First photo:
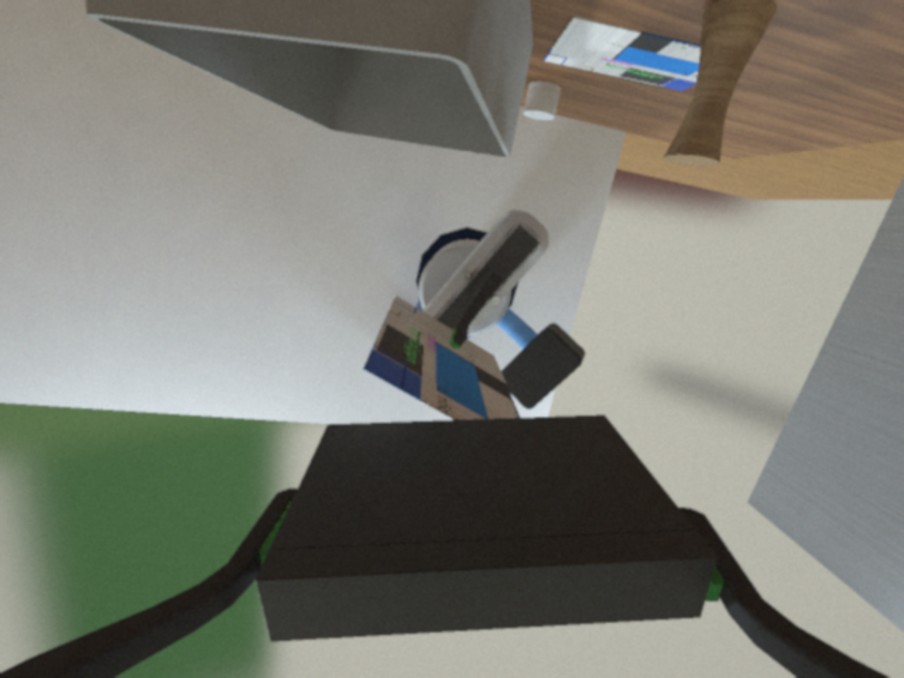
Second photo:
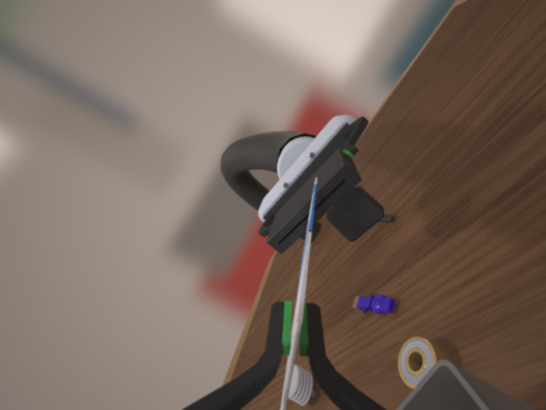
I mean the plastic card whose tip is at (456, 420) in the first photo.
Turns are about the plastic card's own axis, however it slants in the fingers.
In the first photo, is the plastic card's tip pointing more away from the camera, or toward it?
Toward

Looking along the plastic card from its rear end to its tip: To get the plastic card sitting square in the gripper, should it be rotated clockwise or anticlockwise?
Anticlockwise

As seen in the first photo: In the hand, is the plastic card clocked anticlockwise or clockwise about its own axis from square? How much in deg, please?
6° anticlockwise
